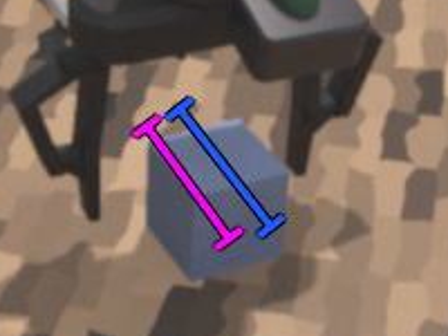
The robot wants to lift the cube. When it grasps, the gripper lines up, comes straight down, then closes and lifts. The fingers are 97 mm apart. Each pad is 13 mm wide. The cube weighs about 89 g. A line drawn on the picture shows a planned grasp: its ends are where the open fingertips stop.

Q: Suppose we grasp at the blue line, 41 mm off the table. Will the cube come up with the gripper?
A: Yes
